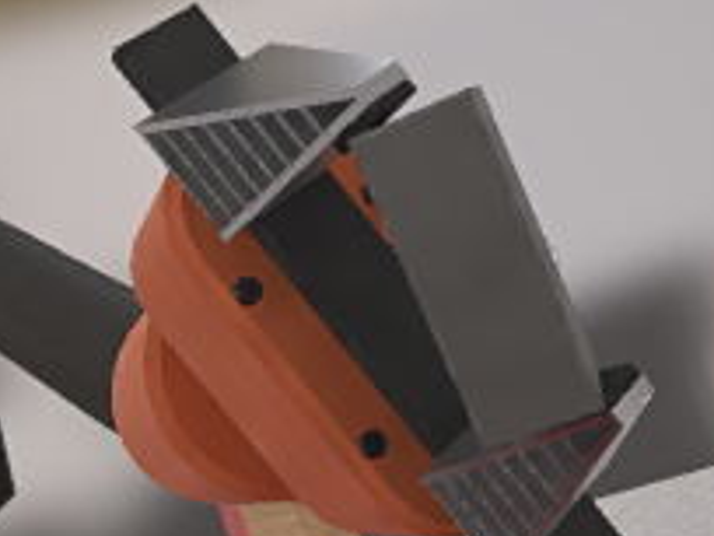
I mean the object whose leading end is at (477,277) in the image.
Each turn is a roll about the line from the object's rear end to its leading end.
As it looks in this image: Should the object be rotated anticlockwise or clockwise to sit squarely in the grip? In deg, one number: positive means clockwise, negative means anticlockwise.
-15.0
